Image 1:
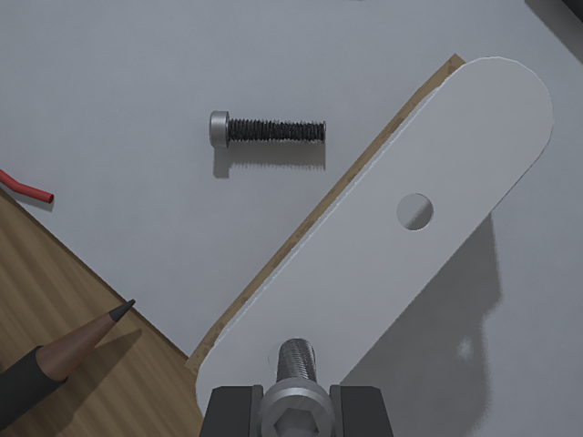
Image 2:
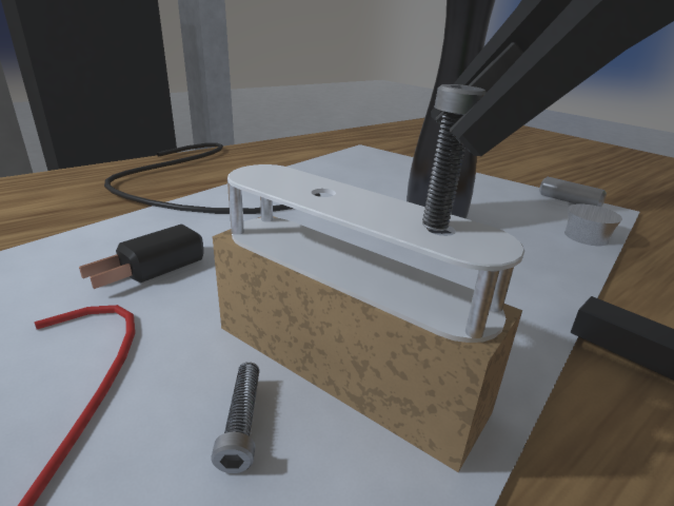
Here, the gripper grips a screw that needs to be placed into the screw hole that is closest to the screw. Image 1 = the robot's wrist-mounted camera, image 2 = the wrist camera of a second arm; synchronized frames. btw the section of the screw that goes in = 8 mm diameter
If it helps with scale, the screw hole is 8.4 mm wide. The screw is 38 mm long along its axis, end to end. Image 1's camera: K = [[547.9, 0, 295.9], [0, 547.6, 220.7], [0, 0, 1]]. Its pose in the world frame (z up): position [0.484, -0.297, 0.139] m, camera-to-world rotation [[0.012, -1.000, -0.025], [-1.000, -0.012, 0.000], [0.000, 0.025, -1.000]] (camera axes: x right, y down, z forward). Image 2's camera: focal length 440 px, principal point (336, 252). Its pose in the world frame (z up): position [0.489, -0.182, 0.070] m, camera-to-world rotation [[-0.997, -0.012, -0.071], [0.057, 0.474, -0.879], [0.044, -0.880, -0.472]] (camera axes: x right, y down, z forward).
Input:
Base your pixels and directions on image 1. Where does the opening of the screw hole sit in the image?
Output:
(286, 358)

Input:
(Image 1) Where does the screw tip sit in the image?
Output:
(296, 353)

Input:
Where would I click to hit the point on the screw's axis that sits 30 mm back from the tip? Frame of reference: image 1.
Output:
(296, 407)

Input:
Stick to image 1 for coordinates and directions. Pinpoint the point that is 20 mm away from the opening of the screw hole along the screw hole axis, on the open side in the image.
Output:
(285, 388)

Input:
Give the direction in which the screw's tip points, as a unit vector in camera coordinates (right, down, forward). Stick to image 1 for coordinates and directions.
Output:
[0.00, -0.06, 1.00]

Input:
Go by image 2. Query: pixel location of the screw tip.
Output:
(435, 225)

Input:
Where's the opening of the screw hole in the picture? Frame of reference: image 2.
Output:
(441, 229)

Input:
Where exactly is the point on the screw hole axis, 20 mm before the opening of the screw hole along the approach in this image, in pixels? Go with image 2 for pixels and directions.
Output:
(452, 162)

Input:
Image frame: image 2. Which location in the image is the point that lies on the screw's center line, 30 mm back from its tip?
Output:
(456, 121)

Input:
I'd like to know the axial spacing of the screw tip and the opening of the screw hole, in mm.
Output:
0.3 mm

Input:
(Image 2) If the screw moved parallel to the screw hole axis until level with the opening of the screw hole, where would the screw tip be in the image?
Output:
(434, 226)

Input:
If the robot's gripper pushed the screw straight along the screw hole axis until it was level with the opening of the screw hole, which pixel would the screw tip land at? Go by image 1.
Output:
(296, 353)

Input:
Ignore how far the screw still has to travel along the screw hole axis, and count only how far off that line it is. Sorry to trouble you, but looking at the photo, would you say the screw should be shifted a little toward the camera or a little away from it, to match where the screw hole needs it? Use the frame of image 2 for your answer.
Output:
toward

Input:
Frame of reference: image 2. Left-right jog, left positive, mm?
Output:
-1.9 mm

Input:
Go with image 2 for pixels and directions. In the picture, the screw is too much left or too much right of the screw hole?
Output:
Too much left

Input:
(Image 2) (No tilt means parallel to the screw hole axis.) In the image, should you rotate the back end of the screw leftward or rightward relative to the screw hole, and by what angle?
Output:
Leftward, 2°

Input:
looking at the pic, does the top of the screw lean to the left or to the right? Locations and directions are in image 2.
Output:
right

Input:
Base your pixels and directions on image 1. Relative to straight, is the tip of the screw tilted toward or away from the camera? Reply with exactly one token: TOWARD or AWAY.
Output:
TOWARD

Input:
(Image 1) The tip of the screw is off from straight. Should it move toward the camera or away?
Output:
away

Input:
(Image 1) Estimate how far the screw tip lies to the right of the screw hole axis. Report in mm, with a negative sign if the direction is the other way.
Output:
+2.2

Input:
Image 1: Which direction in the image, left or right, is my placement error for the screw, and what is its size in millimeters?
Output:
Right, 2.2 mm
